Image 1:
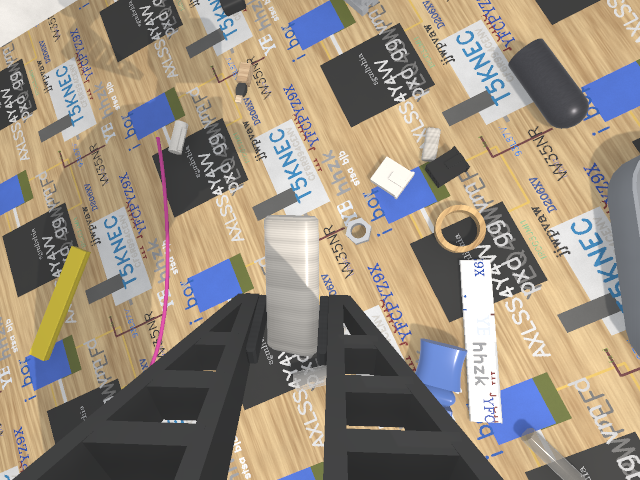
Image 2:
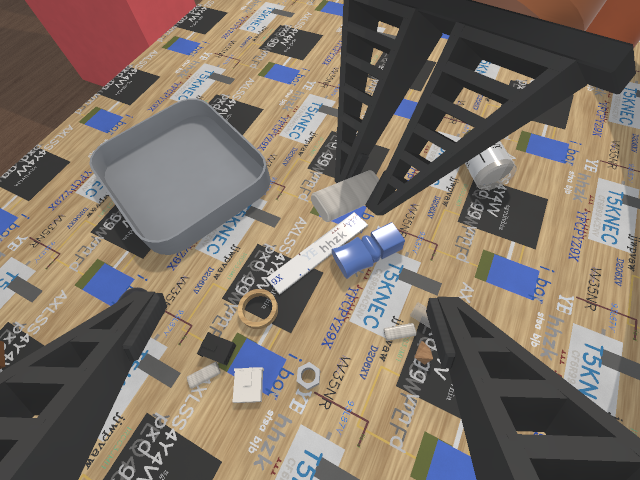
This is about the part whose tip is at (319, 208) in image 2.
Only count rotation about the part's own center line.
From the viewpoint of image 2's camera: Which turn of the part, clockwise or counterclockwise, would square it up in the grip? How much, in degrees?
23.3° counterclockwise
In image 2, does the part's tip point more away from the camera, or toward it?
Toward
